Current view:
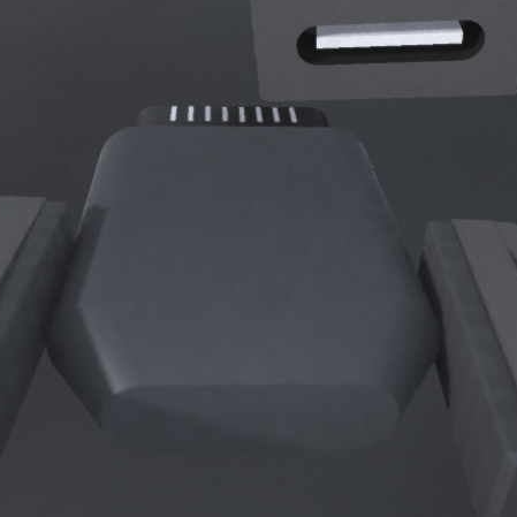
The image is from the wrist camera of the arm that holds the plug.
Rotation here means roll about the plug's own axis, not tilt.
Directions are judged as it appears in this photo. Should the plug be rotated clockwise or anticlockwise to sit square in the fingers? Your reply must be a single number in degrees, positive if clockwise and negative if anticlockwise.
0
